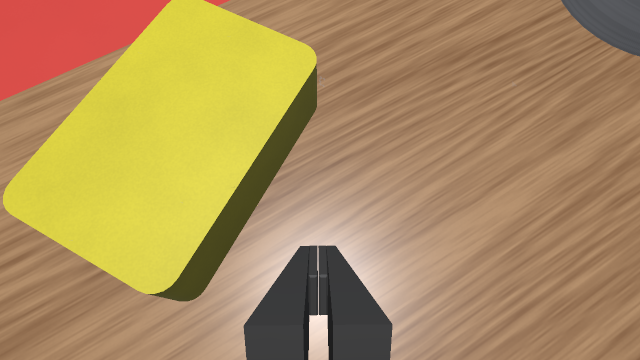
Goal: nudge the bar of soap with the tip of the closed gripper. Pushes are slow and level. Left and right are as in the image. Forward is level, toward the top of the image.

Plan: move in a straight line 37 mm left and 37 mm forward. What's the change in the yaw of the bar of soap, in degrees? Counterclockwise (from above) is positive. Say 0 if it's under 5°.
0
